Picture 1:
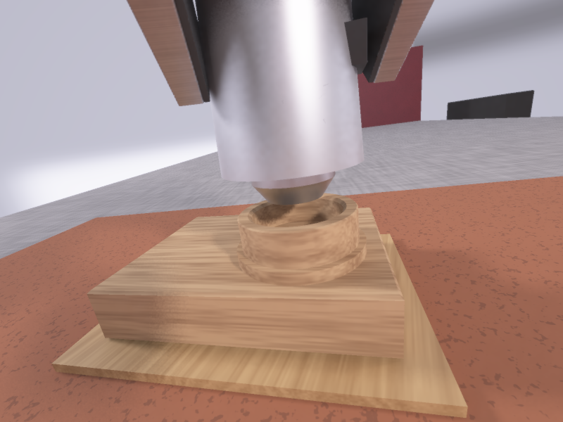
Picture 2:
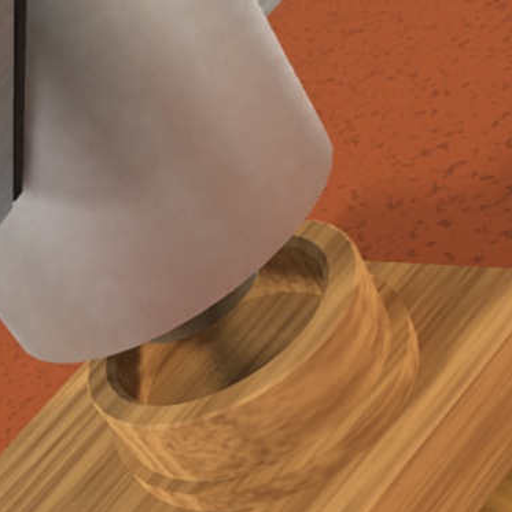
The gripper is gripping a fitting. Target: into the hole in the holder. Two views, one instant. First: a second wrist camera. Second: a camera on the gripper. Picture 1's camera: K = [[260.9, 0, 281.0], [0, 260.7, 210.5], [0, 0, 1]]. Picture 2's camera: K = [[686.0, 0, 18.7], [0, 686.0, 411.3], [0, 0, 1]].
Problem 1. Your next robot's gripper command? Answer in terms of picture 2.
It's lined up and straight, so slide it straight in.

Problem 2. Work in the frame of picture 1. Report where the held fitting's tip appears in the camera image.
(294, 196)

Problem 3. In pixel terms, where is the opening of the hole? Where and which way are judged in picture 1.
(296, 208)

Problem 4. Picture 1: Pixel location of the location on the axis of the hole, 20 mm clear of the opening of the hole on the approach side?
(288, 144)

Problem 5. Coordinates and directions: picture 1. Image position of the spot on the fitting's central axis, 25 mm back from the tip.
(285, 111)

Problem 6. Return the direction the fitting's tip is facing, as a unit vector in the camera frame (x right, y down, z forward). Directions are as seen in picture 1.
[0.13, 0.94, 0.30]

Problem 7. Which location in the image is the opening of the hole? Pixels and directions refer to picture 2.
(207, 316)

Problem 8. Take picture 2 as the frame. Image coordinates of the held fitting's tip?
(192, 293)

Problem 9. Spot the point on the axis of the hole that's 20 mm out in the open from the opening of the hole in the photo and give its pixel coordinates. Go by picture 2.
(127, 194)

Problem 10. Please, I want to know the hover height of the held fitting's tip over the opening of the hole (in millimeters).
4

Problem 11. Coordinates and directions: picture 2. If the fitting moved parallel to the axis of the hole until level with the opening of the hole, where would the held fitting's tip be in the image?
(207, 316)

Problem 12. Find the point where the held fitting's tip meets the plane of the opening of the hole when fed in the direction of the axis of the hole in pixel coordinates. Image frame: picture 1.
(296, 208)
